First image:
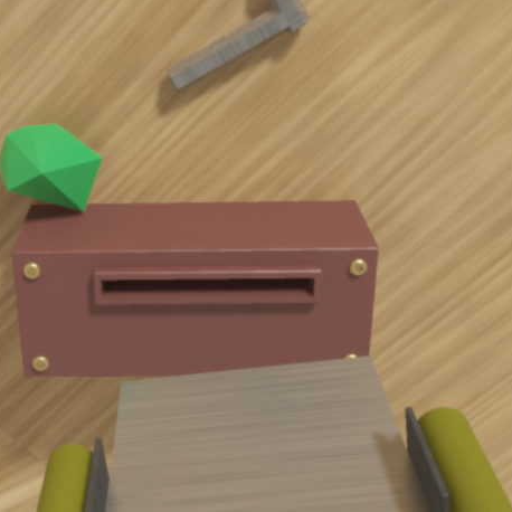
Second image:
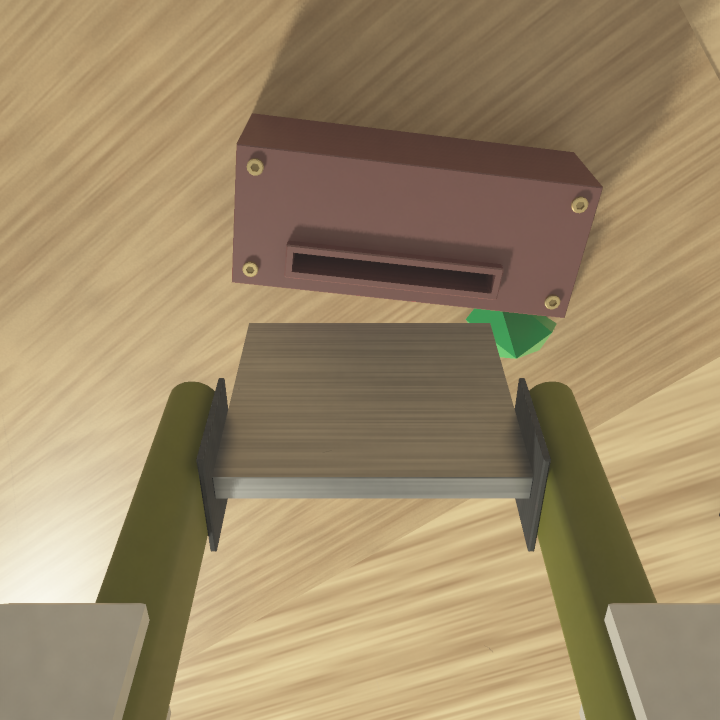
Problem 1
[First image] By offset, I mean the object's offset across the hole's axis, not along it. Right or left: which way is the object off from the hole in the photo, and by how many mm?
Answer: Right, 7.6 mm

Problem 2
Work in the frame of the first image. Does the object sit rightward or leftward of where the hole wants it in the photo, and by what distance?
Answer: Rightward, 7.6 mm

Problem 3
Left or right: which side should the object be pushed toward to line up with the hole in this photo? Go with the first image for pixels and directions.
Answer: left

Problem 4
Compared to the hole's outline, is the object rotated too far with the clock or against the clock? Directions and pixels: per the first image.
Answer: against

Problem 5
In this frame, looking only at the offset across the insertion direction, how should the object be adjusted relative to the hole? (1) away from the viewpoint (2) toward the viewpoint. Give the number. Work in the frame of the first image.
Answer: 2

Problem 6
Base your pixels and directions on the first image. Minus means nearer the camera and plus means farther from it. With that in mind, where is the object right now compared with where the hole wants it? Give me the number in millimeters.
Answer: +2.8 mm

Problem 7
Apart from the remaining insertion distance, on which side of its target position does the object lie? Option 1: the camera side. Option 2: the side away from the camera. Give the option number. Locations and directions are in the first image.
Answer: 2

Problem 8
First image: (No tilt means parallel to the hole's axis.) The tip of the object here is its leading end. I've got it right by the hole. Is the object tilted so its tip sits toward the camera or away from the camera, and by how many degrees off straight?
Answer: Tip away from the camera, 2°

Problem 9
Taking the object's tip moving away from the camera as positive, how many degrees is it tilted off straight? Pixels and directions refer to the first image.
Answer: 2°
